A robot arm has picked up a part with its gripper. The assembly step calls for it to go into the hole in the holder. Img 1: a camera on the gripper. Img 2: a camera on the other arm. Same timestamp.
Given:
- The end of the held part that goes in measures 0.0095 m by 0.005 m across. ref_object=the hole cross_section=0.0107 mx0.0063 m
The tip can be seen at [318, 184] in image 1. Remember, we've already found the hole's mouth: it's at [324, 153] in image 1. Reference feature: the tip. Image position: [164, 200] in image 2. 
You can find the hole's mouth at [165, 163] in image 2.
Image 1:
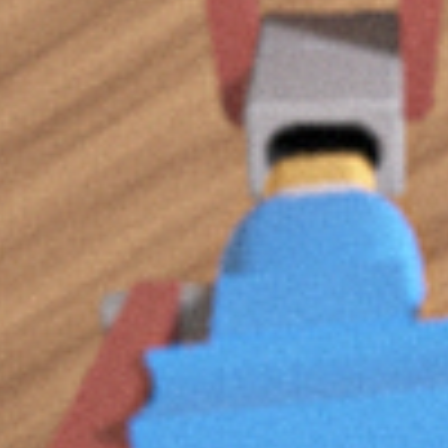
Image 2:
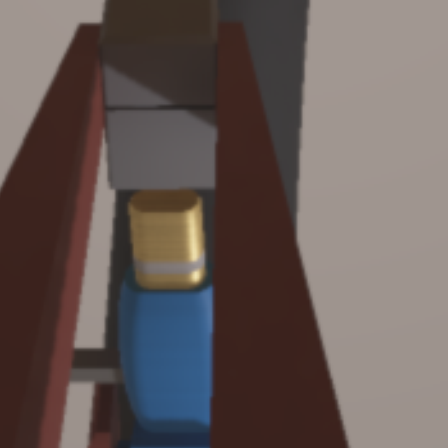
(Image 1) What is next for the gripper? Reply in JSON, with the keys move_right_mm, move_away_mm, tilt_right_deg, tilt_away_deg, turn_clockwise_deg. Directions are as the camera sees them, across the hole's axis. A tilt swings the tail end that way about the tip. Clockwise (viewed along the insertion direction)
{"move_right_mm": 0.3, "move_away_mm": 0.0, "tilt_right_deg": -2, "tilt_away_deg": 8, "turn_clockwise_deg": 4}
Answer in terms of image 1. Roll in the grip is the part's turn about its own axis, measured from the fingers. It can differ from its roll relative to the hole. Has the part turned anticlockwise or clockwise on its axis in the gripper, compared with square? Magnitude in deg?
anticlockwise, 4°
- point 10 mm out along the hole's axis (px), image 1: [319, 202]
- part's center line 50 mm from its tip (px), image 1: [319, 427]
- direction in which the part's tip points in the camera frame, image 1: [-0.08, -0.15, 0.99]
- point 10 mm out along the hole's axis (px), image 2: [167, 219]
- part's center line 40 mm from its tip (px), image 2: [182, 432]
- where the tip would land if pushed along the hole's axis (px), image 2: [163, 163]
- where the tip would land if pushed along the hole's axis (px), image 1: [321, 153]
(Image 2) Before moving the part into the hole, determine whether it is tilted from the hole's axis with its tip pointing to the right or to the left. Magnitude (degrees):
left, 2°
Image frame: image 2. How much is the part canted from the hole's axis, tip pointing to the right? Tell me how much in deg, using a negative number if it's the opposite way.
-2
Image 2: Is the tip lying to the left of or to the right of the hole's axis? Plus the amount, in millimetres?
left, 0.3 mm
